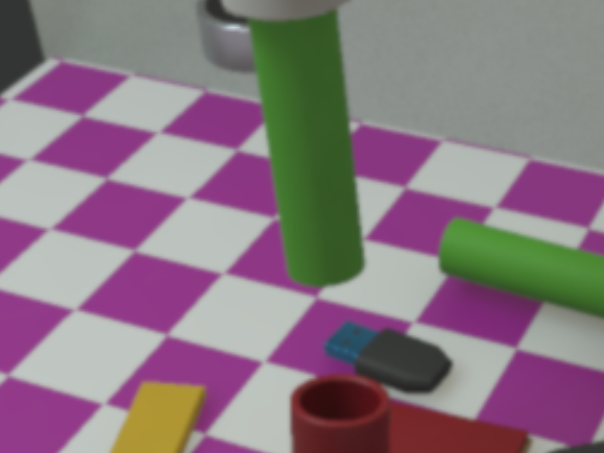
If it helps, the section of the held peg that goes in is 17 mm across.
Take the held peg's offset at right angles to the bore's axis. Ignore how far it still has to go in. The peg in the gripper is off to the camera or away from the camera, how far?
Away from the camera, 15.2 mm.

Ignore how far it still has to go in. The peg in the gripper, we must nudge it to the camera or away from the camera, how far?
To the camera, 15.2 mm.

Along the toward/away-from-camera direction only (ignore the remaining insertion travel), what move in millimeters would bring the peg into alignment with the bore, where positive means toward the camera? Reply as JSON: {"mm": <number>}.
{"mm": 15.2}

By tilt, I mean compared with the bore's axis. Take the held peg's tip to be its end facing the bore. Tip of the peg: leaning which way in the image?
Right

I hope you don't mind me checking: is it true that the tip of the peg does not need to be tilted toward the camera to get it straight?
No

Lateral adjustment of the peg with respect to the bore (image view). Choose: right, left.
Right
